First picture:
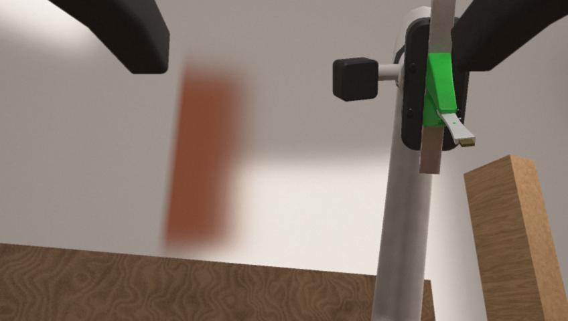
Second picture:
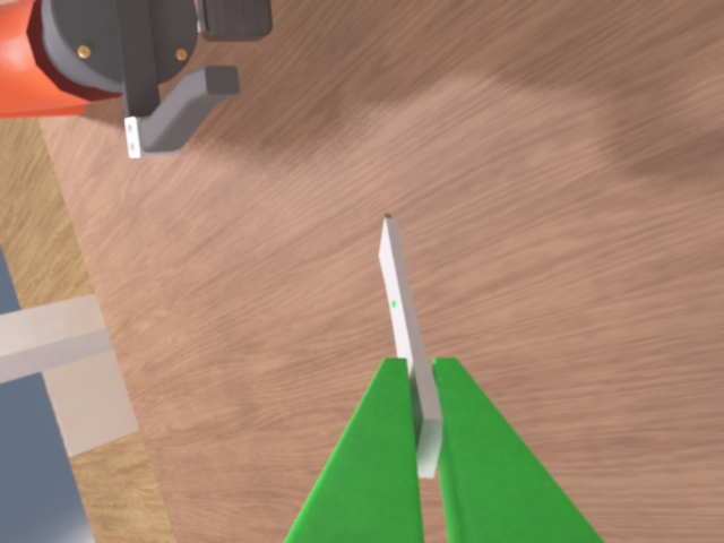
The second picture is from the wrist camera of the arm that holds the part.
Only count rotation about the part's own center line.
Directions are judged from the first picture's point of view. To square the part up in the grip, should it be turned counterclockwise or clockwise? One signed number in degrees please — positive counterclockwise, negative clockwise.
-8

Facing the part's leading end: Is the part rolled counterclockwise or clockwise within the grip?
Counterclockwise

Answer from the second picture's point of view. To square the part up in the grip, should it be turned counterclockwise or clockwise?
Counterclockwise
